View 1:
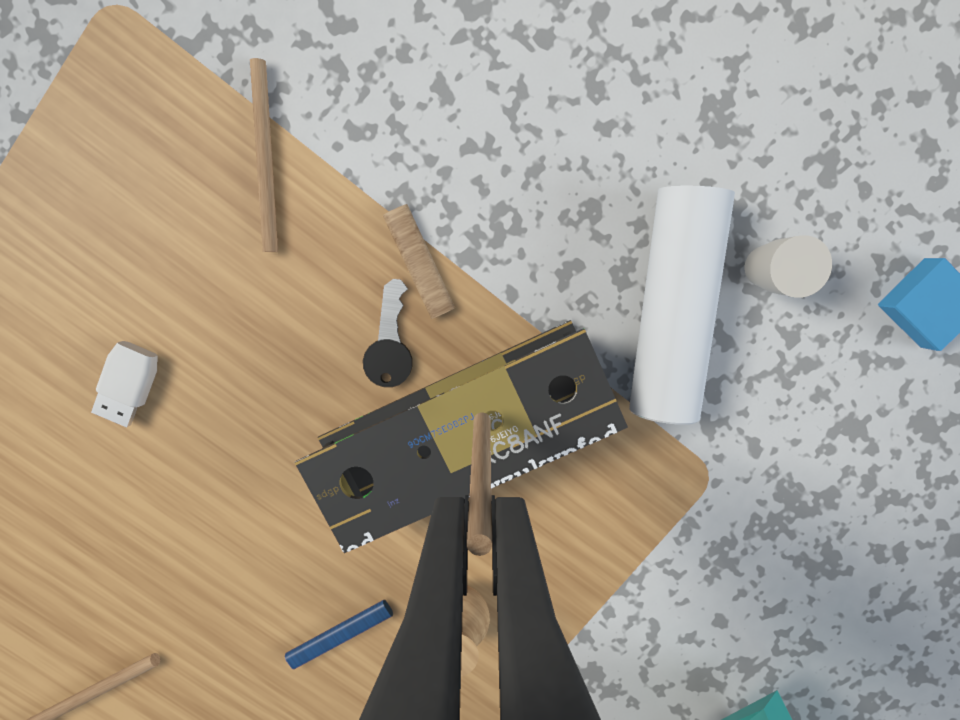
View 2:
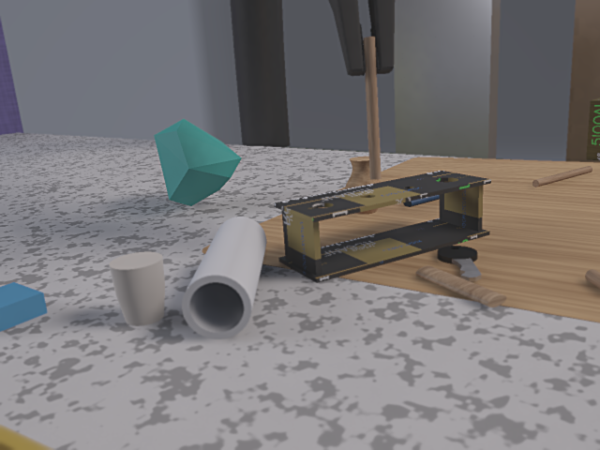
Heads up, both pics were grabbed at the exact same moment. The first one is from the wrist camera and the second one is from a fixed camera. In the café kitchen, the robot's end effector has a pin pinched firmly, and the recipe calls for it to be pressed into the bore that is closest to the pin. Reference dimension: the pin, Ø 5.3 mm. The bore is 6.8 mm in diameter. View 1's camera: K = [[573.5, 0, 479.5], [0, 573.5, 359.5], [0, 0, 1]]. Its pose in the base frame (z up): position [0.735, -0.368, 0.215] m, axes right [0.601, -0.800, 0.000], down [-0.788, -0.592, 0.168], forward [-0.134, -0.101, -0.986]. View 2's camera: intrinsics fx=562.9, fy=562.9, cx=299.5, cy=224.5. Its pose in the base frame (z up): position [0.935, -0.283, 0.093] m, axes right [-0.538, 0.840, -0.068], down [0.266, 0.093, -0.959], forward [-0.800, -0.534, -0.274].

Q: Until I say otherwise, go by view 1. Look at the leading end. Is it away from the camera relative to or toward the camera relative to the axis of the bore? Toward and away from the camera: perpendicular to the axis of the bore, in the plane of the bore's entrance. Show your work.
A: View 1: leading end at [482, 420], bore at [492, 421]
View 2: leading end at [375, 179], bore at [367, 196]
Let g be the gap along the axis, d the offset away from view 1's camera, and s the offset to the right in view 1
s ≈ -3.4 mm
In view 1 it looks -0.6 mm out along the axis: 0.27 g + 0.96 d + 0.03 s = -0.6
In view 2 it looks 7.9 mm out along the axis: 0.97 g + 0.22 d - 0.05 s = 7.9
Solving: g = 8.6 mm, d = -2.9 mm
So: toward

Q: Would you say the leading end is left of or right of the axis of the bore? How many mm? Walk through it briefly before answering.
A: Leading end at [482, 420], bore at [492, 421]
Gap along the axis ≈ 8.6 mm
Pushed straight in, it lands at [481, 413]
Its miss has a component of 10.4 px left
Scale that way ≈ 3.01 px/mm
Offset = 10.4 / 3.01 = 3.5 mm
So: left, 3.5 mm

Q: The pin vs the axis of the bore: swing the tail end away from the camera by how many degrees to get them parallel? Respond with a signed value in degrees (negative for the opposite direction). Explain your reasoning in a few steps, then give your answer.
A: If it were straight, the pin would be seen about 16° from end-on
It's seen about 24° from end-on
Its tail end leans 24 - 16 = 8° away from the camera, so its leading end points toward the camera
So: -8
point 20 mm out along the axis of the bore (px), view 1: [494, 439]
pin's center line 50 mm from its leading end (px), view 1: [480, 506]
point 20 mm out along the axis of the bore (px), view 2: [366, 154]
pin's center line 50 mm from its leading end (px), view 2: [370, 70]
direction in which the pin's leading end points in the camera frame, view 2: [0.07, 0.99, 0.13]
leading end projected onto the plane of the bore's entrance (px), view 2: [376, 196]

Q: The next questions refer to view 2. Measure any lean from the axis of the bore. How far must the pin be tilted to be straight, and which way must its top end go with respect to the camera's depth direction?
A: 8 degrees, top end toward the camera
